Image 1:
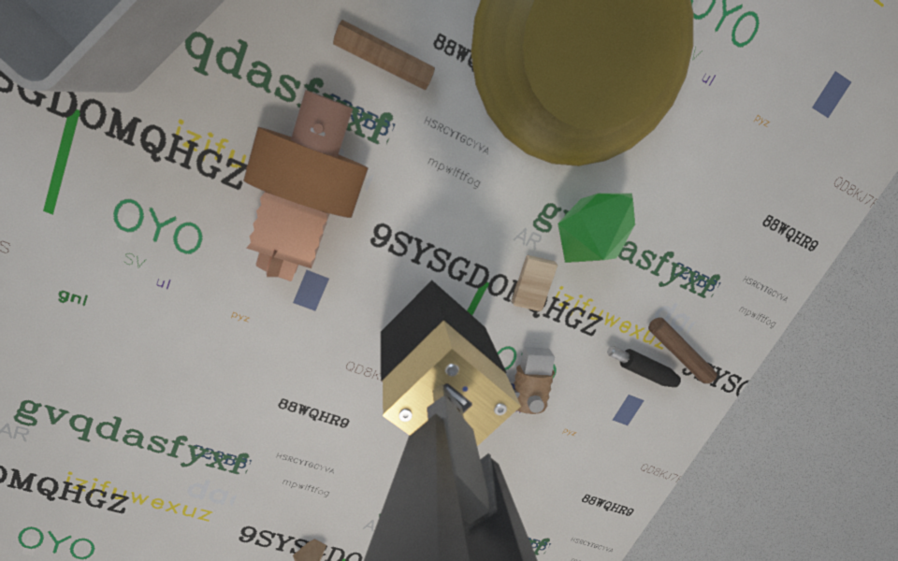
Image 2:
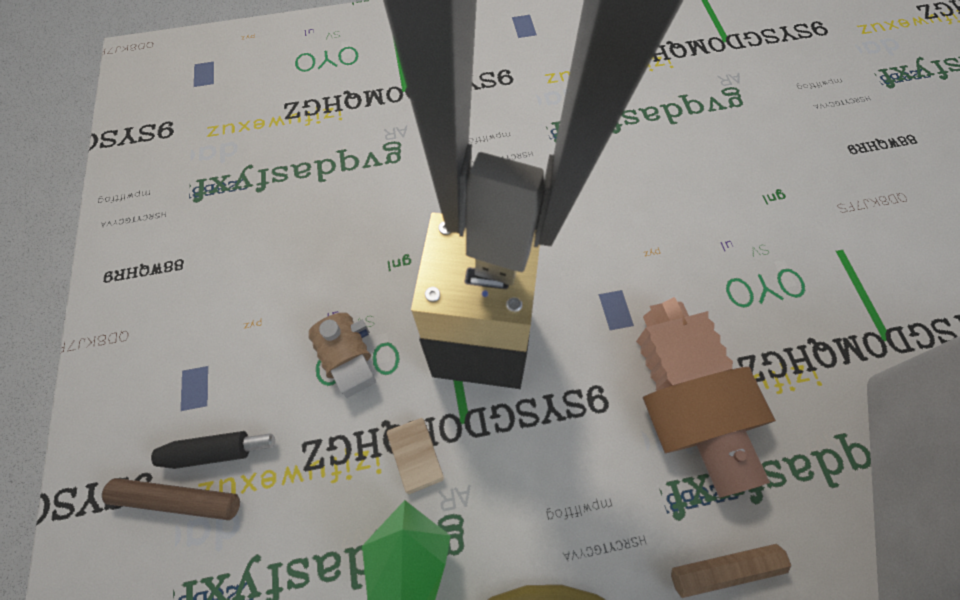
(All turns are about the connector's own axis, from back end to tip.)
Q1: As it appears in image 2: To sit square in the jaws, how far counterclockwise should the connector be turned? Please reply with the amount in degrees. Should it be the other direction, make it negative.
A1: 9.7
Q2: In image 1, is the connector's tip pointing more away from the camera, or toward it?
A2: Away
